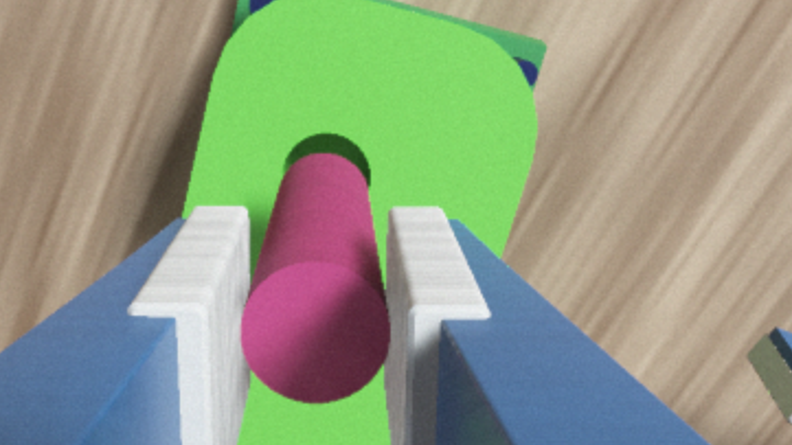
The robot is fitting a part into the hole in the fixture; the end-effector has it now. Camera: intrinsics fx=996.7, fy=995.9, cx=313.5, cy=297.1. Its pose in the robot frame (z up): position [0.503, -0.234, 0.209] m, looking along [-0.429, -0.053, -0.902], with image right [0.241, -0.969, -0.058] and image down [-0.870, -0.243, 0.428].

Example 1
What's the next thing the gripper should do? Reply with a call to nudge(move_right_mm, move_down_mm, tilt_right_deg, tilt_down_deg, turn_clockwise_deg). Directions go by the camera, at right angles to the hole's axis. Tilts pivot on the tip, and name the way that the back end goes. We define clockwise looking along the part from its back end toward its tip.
nudge(0.3, -0.1, 0, 0, 0)
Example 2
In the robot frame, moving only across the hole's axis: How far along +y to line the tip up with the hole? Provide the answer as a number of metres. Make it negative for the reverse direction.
-0.0003
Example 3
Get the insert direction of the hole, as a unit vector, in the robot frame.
[-0.15, 0.00, -0.99]
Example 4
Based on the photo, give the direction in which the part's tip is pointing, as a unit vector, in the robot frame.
[-0.15, 0.00, -0.99]
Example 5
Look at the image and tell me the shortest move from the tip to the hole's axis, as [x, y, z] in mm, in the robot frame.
[0.2, -0.3, 0.0]
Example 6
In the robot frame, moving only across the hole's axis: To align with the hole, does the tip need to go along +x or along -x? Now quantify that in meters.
+x, 0.0002 m
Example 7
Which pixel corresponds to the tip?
(323, 198)
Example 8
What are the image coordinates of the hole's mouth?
(326, 177)
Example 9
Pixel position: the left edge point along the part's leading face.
(277, 198)
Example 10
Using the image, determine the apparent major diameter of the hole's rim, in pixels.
90 px
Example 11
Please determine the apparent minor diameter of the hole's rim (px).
88 px
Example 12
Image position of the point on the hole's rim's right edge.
(371, 178)
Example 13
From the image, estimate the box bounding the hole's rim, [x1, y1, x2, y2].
[281, 133, 370, 221]
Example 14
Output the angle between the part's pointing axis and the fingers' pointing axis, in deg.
0°
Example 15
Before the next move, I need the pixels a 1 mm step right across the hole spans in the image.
5.3
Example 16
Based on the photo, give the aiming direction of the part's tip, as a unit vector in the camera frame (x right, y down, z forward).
[0.02, -0.30, 0.95]
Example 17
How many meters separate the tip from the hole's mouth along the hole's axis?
Can't tell exactly from nearly end-on: probably 0.0140 to 0.0340 m. A look from the side would settle it.
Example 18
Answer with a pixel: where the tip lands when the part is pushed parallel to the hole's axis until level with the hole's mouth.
(324, 178)
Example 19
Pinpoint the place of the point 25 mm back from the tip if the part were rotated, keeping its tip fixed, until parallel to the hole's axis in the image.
(320, 233)
